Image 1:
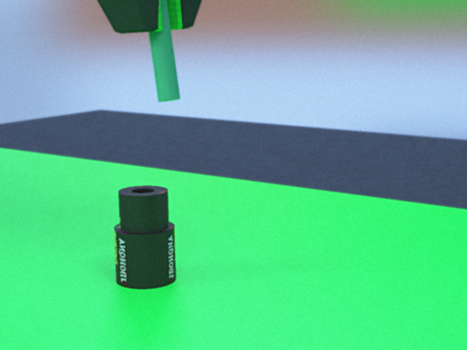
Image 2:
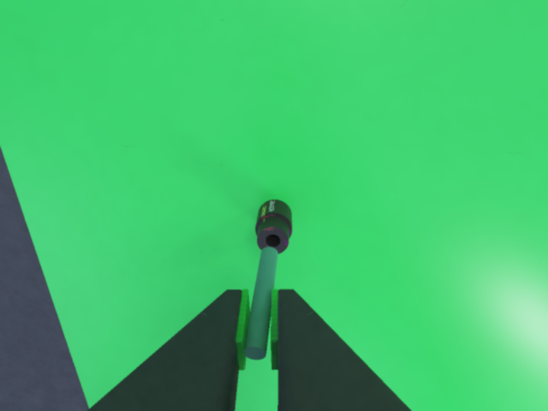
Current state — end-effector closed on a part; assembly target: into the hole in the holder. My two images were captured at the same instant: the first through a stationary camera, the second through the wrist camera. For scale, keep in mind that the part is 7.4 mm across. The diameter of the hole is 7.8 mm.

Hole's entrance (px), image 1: (143, 190)
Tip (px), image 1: (169, 100)
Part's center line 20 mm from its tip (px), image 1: (160, 39)
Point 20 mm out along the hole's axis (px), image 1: (141, 133)
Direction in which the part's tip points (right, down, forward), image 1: [0.14, 0.99, 0.04]
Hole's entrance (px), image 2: (272, 241)
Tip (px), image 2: (269, 253)
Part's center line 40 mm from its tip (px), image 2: (256, 339)
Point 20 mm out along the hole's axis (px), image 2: (271, 262)
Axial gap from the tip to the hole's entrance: 31.9 mm
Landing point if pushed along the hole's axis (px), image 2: (272, 220)
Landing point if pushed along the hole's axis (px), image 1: (171, 194)
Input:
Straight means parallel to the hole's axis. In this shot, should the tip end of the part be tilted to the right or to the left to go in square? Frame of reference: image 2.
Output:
It should be tilted to the left.
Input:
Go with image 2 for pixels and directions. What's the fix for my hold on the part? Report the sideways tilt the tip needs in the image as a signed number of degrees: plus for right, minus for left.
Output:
-2.3°
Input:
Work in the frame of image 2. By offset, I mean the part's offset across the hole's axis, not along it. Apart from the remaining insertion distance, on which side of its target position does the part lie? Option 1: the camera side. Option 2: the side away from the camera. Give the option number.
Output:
1
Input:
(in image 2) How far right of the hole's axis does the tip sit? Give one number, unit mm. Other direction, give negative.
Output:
-1.1
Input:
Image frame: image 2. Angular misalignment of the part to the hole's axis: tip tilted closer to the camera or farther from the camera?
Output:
Closer
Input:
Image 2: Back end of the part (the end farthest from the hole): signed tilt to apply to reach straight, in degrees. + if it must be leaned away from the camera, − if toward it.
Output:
-11.2°
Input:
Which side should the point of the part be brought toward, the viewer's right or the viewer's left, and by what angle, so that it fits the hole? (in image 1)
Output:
The viewer's left, 6.3°
